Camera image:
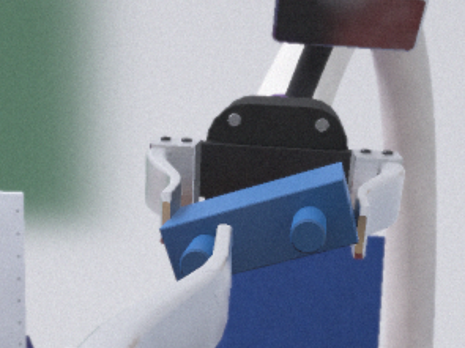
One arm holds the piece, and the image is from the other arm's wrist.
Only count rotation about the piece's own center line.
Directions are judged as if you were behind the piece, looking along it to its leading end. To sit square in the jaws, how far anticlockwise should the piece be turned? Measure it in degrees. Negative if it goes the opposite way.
19.9

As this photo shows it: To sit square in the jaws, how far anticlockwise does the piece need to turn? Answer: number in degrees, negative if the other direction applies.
-19.9

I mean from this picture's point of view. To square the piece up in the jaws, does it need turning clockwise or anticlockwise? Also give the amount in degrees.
Clockwise, 19.9 deg

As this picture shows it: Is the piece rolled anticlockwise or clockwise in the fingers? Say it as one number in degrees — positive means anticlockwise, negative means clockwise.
19.9
